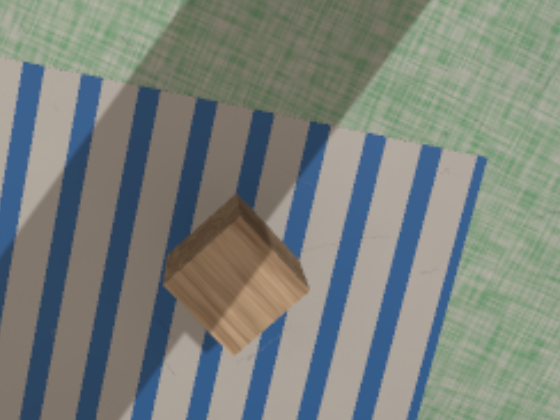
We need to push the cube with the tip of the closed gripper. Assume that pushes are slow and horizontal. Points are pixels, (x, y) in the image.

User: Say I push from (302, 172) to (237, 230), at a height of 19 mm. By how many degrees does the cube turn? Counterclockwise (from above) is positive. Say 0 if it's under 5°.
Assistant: 21
